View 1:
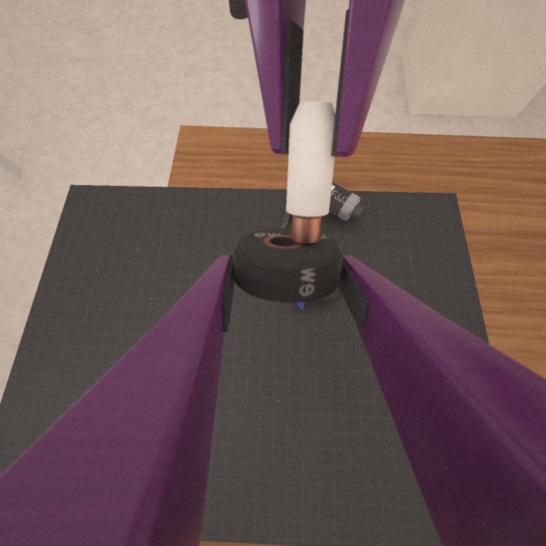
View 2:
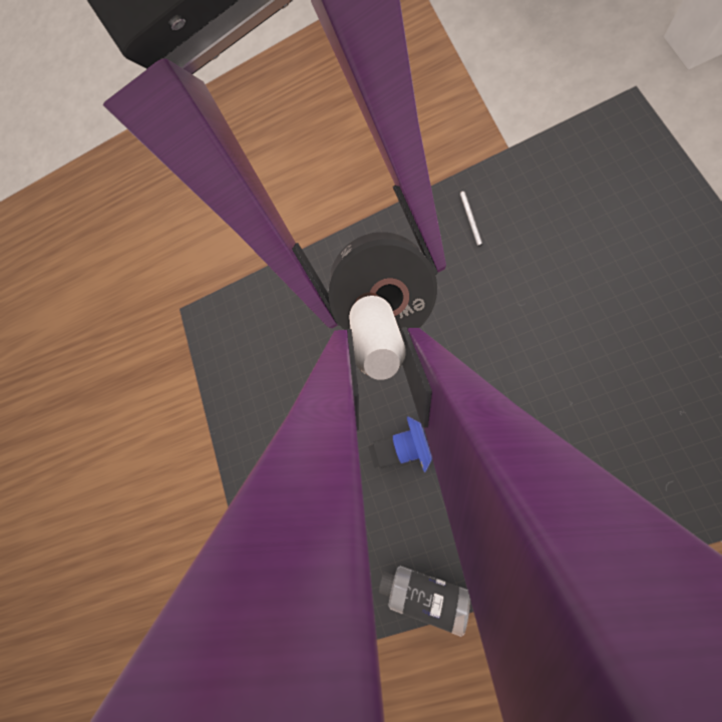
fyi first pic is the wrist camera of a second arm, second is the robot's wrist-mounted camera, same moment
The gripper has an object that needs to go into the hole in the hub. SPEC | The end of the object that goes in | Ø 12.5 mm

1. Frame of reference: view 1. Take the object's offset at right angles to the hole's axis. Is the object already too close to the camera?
Yes

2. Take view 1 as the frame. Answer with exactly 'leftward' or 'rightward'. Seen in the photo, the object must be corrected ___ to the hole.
leftward
